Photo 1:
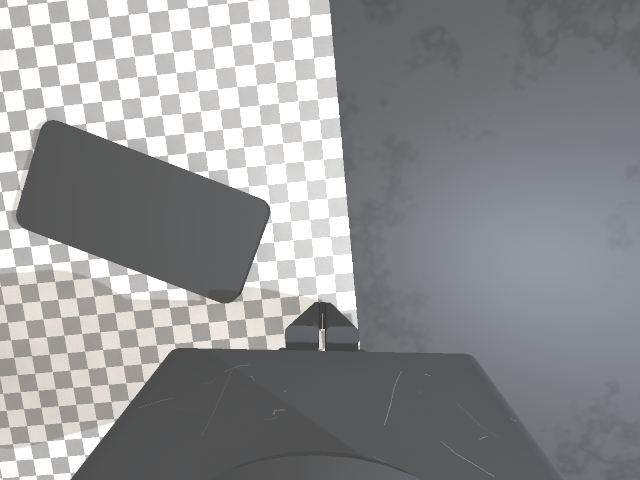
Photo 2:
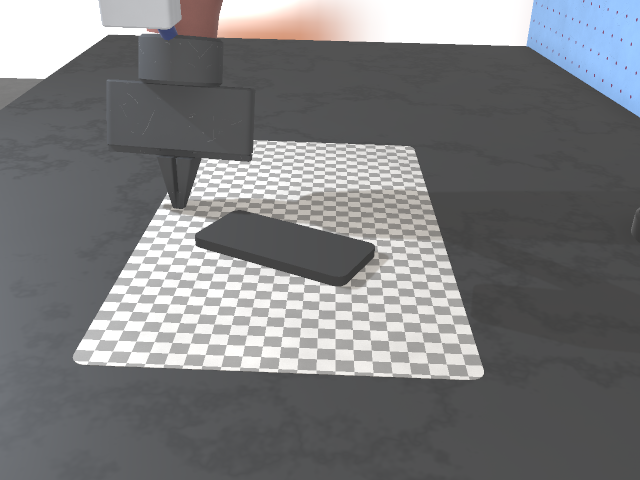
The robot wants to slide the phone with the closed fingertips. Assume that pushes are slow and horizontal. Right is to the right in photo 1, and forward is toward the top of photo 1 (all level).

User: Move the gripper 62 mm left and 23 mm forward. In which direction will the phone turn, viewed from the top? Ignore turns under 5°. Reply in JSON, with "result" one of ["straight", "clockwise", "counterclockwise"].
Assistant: {"result": "straight"}

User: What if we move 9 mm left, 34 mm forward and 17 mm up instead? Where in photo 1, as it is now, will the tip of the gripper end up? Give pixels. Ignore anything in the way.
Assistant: [305, 258]
